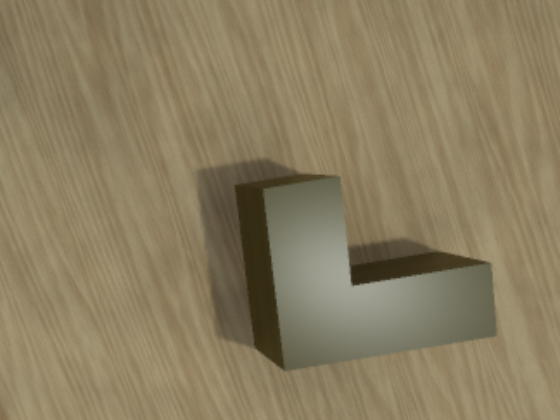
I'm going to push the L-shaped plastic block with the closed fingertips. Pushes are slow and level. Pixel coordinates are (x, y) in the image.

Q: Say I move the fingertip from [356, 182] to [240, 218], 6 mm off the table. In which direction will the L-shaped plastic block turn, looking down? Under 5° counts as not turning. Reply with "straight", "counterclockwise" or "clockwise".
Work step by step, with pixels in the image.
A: In the image, it goes mostly left.
The center of mass is at [340, 283]. Projected to the push's height, it's at [329, 279].
The push's line passes above the center of mass.
Pushing left, above the center of mass, turns it counterclockwise.
Answer: counterclockwise
